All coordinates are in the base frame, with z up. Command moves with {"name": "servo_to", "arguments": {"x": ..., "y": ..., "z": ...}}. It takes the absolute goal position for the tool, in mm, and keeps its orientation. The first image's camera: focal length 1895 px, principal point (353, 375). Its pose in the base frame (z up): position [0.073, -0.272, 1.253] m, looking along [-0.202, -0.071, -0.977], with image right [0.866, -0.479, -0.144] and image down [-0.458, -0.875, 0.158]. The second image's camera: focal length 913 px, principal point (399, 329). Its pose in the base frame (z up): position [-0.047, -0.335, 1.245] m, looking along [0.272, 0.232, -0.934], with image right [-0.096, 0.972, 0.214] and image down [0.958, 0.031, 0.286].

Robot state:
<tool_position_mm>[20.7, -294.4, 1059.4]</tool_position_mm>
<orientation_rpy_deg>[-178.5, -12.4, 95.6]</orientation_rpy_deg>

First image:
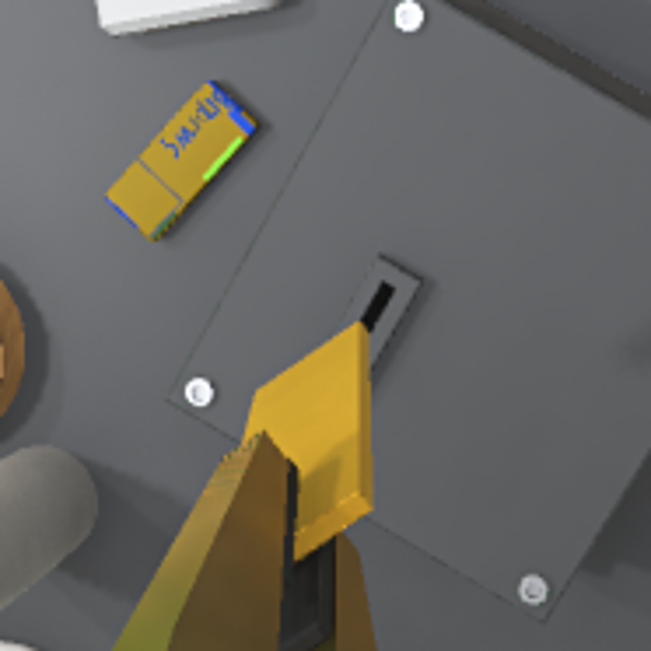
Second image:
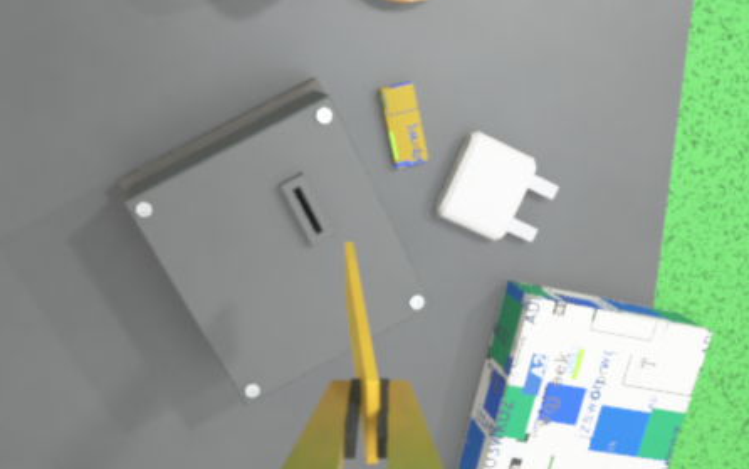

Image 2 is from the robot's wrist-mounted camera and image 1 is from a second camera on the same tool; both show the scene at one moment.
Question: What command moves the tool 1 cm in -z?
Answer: {"name": "servo_to", "arguments": {"x": 20.7, "y": -294.4, "z": 1049.4}}

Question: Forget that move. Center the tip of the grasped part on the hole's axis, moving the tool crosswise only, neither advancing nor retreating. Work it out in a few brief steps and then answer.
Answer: Now at [20.7, -294.4, 1059.4]
Move by [-5.3, -3.4, 0.0]
x: 20.7 - 5.3 = 15.4
y: -294.4 - 3.4 = -297.8
z: 1059.4 + 0.0 = 1059.4
Answer: {"name": "servo_to", "arguments": {"x": 15.4, "y": -297.8, "z": 1059.4}}
